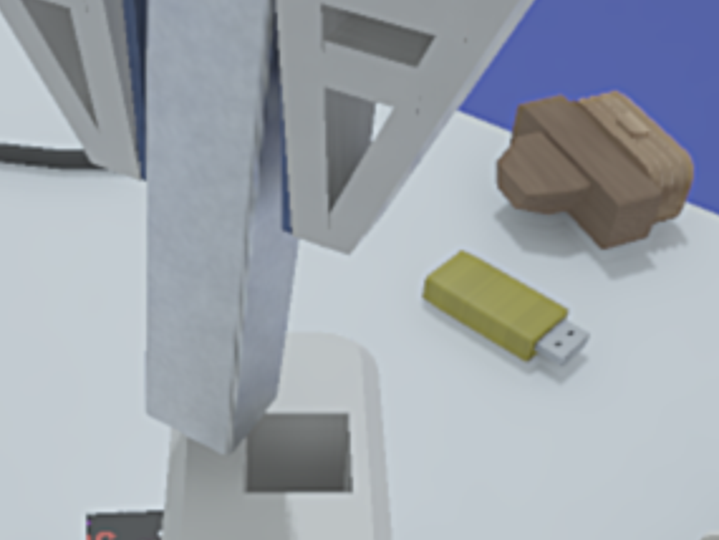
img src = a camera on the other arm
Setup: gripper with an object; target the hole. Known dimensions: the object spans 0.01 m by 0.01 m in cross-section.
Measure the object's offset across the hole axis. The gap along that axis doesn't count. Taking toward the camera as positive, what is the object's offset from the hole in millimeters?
-3.0 mm
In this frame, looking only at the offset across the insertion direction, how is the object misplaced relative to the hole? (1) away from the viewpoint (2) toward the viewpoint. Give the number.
1
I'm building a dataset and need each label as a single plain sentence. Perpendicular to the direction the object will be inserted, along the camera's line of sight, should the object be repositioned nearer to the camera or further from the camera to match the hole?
It should be repositioned nearer to the camera.
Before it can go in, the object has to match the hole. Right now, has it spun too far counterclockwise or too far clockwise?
clockwise
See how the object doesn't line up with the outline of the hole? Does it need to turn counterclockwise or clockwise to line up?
counterclockwise
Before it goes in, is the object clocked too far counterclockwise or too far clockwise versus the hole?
clockwise
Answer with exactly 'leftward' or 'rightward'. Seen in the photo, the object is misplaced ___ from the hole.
leftward
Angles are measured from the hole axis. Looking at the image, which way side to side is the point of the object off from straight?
Left
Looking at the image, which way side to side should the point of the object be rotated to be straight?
Right
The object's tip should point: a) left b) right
b
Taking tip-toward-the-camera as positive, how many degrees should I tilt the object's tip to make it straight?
3 degrees
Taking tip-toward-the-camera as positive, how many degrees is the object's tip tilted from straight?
-3 degrees
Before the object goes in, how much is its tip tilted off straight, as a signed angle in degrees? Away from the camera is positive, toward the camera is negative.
+3°
